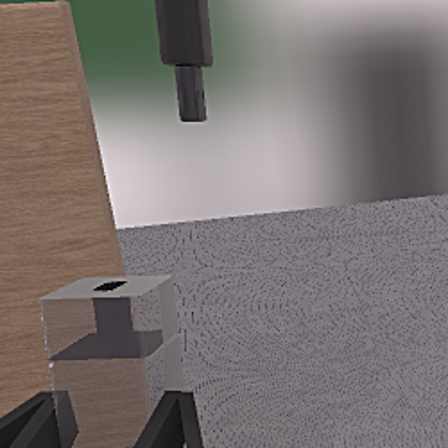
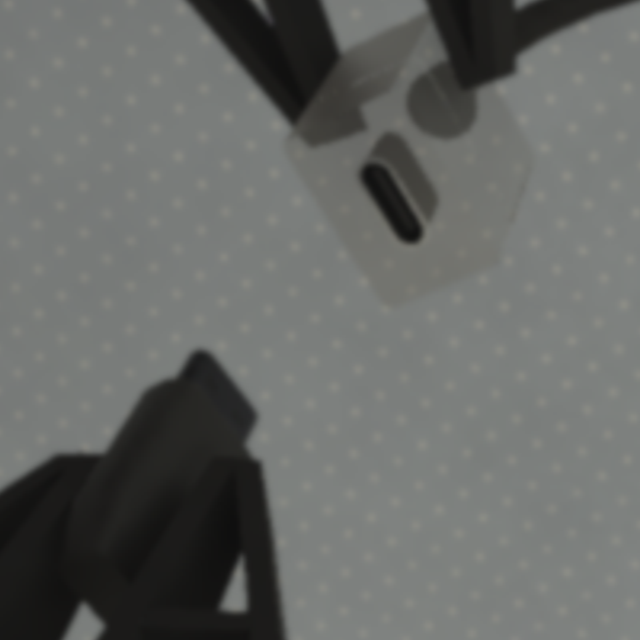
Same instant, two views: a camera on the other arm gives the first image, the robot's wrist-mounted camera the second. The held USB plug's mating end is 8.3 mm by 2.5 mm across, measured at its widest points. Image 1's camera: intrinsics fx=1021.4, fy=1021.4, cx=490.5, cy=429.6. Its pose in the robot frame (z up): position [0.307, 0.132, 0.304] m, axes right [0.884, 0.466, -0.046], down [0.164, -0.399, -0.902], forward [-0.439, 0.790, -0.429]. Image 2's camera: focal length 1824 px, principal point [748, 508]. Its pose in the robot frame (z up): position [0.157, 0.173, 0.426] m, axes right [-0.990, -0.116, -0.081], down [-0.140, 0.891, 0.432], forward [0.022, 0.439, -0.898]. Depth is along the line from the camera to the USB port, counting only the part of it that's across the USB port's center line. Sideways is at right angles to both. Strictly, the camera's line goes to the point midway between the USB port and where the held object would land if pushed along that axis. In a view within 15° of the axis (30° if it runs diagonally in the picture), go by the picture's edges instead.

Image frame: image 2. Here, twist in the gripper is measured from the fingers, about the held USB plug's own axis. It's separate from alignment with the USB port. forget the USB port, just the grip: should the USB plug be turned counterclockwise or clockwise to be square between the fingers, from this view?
clockwise
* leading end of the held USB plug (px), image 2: [224, 387]
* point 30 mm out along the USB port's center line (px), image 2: [312, 364]

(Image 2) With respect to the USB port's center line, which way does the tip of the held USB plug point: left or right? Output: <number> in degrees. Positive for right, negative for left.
0

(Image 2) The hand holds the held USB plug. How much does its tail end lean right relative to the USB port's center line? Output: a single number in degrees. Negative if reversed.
0
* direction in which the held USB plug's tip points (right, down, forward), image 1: [0.02, 0.96, 0.29]
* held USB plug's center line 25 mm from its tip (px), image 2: [127, 558]
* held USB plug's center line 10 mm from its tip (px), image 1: [185, 40]
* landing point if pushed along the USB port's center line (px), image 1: [210, 281]
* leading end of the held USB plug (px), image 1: [193, 121]
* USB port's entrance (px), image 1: [109, 286]

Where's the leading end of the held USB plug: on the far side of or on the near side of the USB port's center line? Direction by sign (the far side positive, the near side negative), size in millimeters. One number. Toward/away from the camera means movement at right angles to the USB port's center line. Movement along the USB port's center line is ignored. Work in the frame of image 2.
12

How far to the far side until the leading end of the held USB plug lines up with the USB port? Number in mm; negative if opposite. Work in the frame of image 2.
-12
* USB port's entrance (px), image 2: [392, 203]

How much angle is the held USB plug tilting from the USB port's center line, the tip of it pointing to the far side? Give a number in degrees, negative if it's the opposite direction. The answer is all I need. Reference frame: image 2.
0
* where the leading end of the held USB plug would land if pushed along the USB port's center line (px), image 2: [288, 274]
